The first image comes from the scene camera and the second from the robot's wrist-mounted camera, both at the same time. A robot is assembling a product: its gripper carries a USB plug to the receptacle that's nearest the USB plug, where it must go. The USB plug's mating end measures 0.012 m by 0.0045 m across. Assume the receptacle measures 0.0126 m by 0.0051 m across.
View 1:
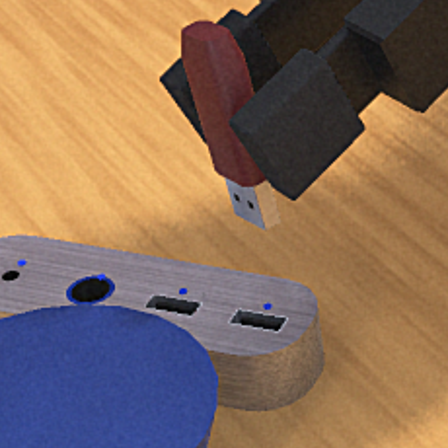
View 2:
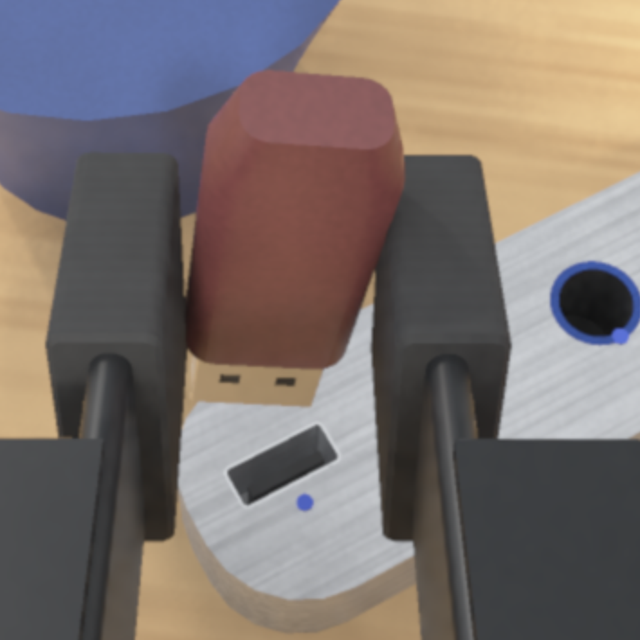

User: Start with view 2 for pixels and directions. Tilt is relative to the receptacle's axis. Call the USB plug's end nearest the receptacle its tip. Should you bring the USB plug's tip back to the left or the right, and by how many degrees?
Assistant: The right, 6°

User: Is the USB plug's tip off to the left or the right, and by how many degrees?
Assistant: The left, 6°

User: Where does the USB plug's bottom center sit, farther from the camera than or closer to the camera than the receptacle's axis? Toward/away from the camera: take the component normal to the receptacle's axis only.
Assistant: Closer

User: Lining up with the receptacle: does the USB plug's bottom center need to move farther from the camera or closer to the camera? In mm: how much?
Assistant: Farther, 2.0 mm

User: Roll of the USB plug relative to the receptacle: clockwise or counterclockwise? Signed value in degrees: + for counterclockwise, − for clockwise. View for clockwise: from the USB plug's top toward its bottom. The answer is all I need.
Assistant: -29

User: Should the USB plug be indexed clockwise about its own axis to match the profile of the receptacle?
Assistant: No

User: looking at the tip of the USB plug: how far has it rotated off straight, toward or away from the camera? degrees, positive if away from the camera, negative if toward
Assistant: -4°

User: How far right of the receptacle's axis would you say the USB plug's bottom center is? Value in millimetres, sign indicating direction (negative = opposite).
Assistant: -3.5

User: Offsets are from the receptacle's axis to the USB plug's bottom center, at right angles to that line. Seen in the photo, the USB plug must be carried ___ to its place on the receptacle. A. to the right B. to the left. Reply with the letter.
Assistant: A
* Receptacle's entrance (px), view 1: [258, 320]
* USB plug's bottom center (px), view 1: [258, 218]
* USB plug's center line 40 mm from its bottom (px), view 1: [212, 56]
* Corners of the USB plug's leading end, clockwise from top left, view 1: [234, 214], [250, 205], [282, 222], [265, 231]
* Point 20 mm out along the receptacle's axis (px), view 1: [247, 251]
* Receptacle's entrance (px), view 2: [282, 464]
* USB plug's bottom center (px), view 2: [251, 384]
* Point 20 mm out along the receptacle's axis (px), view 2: [285, 402]
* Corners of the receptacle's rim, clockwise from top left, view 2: [224, 471], [318, 422], [339, 458], [245, 507]
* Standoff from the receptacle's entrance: 29.6 mm
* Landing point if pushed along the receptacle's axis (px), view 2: [252, 480]
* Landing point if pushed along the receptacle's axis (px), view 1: [274, 323]

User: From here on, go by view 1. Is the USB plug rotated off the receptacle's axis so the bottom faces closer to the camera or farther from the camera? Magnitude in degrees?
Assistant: Closer, 3°

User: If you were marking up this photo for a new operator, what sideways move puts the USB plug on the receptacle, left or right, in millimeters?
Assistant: Left, 3.5 mm

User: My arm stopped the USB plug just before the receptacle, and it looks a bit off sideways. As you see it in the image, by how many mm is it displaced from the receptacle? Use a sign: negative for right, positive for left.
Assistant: -3.5 mm

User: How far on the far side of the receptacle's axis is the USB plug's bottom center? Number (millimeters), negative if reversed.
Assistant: -2.0
